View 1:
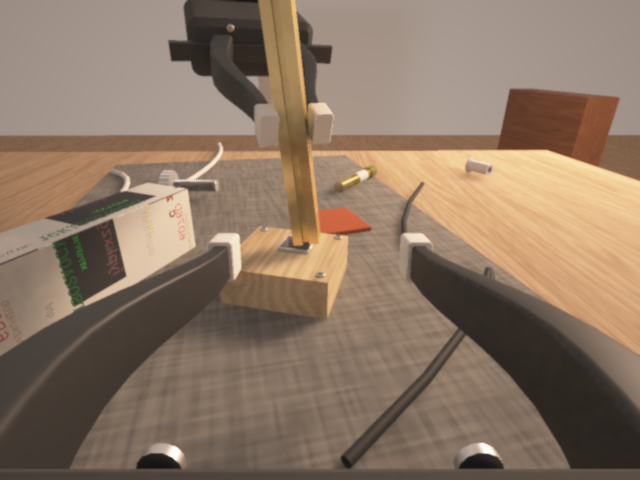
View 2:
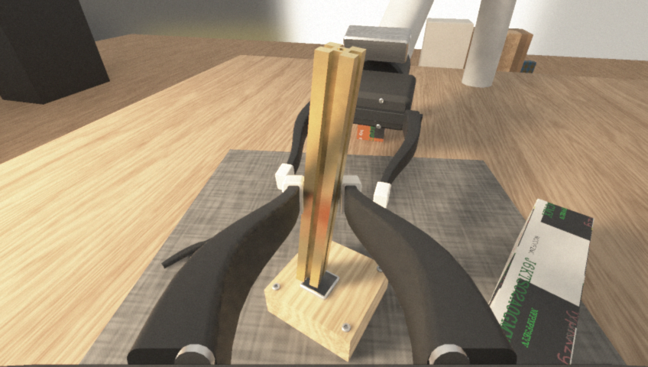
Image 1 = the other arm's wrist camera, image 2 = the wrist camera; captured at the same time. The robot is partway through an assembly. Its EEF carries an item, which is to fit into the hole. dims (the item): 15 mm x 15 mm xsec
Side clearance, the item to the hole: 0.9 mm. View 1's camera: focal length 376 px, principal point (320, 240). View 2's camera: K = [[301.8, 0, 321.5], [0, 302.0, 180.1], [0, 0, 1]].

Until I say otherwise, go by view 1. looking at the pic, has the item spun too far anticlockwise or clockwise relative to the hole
anticlockwise
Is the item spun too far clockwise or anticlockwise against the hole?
anticlockwise
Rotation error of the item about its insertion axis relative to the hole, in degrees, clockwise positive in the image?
-9.6
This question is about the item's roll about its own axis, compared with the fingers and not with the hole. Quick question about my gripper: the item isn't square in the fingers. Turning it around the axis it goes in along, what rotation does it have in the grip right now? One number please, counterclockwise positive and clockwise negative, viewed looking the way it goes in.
-22.8°
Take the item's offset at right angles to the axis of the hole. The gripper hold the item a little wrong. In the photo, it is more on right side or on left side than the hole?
Right side
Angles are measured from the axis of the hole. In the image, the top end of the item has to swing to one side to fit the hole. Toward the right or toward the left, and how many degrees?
Toward the right, 6.4°
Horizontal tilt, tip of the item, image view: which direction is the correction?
Left
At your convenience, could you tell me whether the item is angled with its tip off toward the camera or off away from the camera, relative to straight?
Toward
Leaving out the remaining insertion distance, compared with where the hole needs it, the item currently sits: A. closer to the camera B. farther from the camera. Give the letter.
A
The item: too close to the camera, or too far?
Too close
